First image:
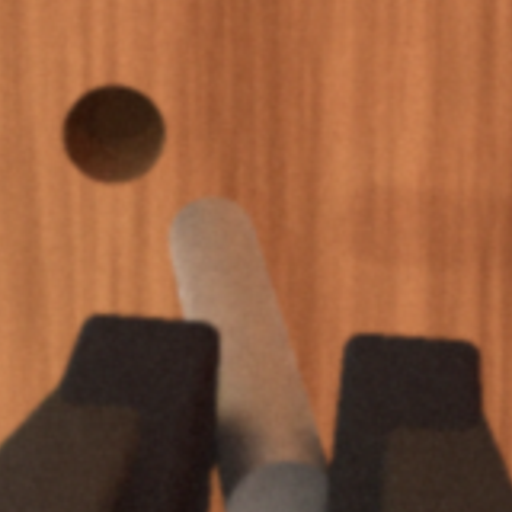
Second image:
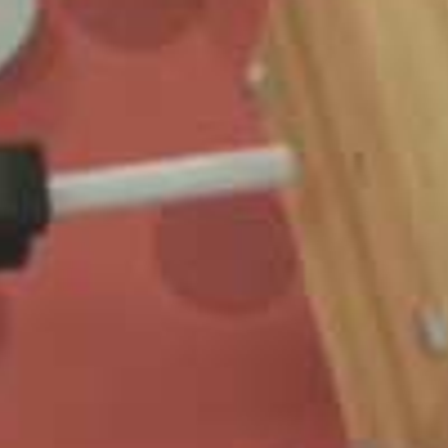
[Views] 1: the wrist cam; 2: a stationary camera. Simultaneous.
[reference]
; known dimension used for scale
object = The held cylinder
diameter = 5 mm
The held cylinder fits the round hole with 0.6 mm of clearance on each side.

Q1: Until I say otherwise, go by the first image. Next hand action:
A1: Swing the held cylinder's back end 3 degrees to the left and 3 degrees toward the top of the picture, pivoting on its tip. Move the held cylinder 5.4 mm to the left and 5.0 mm toward the top of the picture. Then slide it straight in.
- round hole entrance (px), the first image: [114, 134]
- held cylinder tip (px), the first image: [211, 237]
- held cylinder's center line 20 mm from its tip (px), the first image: [242, 356]
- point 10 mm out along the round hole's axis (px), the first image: [113, 171]
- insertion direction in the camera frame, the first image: [-0.18, -0.20, 0.96]
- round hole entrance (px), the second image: [359, 172]
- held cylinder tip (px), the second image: [288, 165]
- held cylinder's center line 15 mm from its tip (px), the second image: [164, 182]
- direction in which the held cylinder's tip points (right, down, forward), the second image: [0.99, -0.14, -0.02]
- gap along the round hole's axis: 6.5 mm
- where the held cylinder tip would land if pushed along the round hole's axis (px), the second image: [341, 155]
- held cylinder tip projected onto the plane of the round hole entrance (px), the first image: [208, 211]
